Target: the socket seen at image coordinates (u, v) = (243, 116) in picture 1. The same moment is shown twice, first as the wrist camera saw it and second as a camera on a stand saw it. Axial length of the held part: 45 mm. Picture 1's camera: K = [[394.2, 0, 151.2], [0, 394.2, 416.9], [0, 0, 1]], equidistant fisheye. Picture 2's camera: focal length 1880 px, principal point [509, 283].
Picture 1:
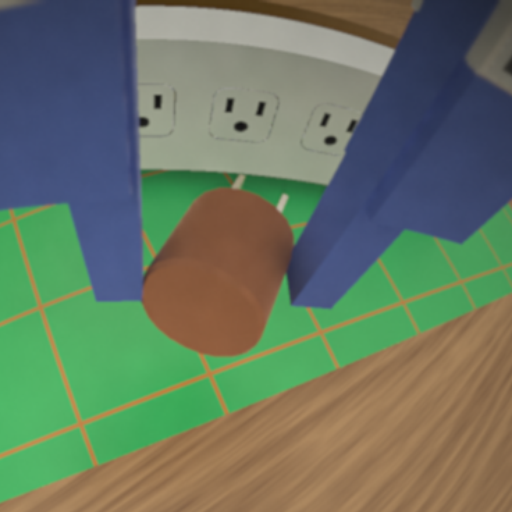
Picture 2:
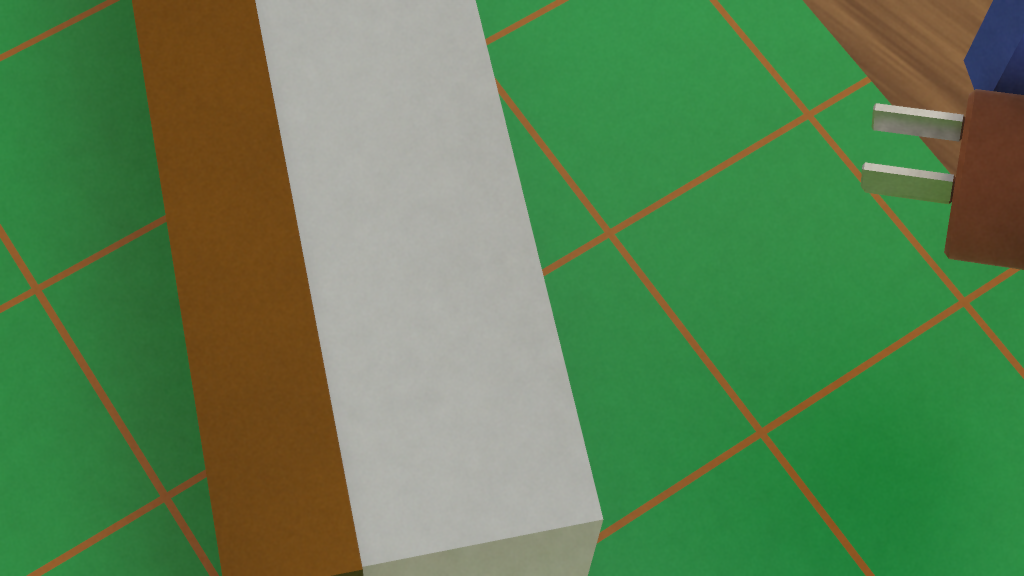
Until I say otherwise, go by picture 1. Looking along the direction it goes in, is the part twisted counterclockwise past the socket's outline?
No.
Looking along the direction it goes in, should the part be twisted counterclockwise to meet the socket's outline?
Yes.
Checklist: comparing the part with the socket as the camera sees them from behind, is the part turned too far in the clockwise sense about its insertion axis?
Yes
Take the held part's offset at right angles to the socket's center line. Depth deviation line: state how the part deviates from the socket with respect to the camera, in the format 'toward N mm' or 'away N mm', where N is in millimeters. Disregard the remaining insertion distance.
toward 16.5 mm
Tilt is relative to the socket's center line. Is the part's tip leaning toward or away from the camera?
It's leaning away from the camera.
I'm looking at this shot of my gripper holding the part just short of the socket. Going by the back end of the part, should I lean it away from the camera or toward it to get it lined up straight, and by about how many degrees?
Away from the camera, 19°
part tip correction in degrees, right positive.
-20
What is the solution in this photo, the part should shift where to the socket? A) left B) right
B
